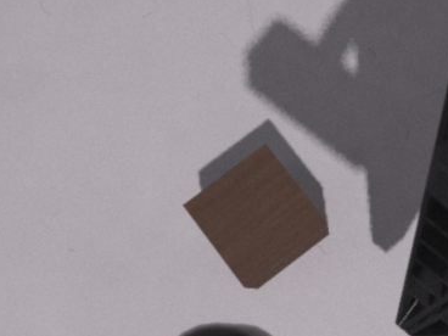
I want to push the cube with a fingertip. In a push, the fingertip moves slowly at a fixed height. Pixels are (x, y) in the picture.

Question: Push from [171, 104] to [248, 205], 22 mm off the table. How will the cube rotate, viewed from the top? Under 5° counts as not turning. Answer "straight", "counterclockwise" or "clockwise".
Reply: straight
